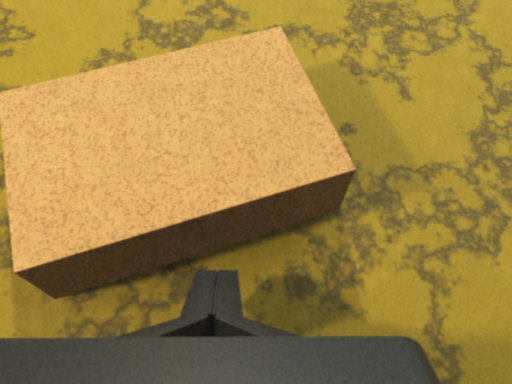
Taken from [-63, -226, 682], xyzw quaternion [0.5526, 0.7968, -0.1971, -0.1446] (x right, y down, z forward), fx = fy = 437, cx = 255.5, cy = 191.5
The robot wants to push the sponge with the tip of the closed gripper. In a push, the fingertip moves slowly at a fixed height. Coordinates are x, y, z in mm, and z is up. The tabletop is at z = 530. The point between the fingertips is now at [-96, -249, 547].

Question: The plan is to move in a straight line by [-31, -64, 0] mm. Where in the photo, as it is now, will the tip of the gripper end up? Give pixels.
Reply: [89, 149]

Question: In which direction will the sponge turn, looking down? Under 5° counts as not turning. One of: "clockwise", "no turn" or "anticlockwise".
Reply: clockwise

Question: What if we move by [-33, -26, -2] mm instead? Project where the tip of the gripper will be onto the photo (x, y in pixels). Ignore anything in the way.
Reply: [186, 178]

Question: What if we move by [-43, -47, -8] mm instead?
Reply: [150, 149]

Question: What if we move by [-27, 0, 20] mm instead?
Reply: [247, 186]

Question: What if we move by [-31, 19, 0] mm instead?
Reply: [305, 220]

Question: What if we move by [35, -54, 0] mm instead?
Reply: [3, 332]
